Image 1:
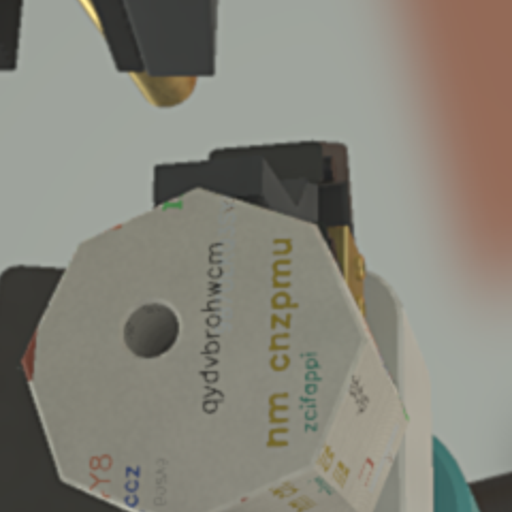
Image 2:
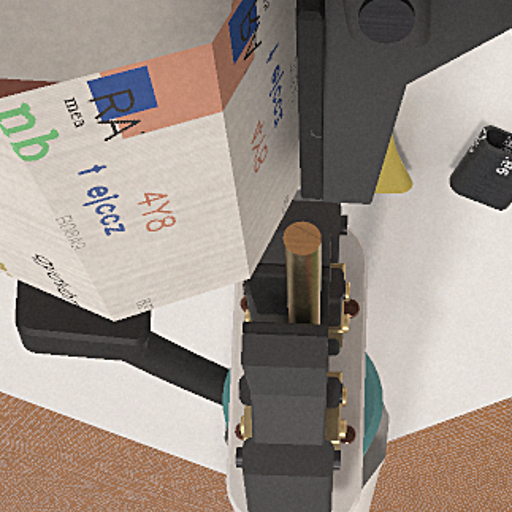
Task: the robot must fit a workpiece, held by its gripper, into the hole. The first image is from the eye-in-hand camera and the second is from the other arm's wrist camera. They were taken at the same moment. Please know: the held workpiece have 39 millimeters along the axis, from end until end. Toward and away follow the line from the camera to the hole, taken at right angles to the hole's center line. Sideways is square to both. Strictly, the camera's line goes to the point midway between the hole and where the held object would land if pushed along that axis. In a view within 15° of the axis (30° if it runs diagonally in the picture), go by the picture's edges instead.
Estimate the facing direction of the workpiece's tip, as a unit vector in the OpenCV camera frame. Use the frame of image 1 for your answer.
[0.14, 0.26, 0.96]

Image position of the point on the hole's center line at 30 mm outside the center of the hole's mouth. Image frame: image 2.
(189, 308)

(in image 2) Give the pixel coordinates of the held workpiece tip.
(302, 238)

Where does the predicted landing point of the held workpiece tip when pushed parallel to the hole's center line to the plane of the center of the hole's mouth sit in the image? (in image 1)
(237, 191)

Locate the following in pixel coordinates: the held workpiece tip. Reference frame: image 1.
(168, 81)

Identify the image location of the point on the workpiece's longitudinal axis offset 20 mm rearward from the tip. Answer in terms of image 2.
(303, 296)

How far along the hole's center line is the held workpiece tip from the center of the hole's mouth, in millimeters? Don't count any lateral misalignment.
24.7 mm

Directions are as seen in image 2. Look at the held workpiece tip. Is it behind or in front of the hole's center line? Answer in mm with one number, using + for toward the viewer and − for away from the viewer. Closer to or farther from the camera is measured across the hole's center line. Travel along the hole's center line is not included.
-6.8

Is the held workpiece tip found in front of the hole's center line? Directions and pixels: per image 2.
no

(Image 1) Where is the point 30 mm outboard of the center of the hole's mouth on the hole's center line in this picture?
(34, 223)

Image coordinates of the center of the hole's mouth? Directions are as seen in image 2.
(153, 201)

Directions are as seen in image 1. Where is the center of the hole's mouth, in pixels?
(149, 329)

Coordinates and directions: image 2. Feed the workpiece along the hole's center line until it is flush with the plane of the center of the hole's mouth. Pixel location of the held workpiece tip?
(299, 137)
